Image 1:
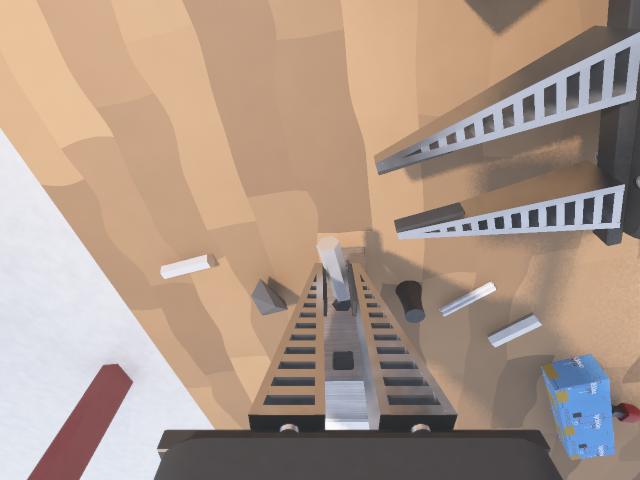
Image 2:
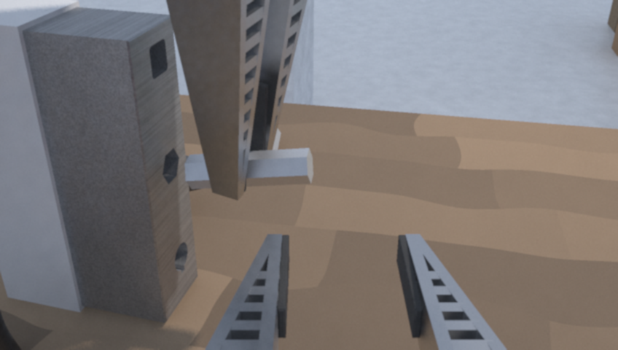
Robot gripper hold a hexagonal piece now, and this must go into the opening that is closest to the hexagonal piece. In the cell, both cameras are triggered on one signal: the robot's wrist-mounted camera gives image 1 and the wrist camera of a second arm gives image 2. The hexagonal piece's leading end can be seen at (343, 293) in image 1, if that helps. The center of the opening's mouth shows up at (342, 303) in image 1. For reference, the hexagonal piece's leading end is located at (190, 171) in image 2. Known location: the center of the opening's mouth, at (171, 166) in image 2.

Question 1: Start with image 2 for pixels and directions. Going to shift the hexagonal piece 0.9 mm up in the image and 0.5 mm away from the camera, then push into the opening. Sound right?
Not yet. Swing the hexagonal piece's back end 10 degrees down in the image and 2 degrees towards the camera, pivoting on its tip. Turn it 3 degrees clockwise, as seen from its back end. Then make that move, and slide it straight in.
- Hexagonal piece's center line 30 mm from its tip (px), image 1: (331, 256)
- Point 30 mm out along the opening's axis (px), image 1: (338, 262)
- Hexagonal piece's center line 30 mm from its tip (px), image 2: (282, 167)
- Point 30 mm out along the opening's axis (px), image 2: (259, 178)
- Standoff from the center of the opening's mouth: 7.3 mm
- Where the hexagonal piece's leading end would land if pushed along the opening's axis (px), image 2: (169, 168)
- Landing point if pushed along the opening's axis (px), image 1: (344, 303)
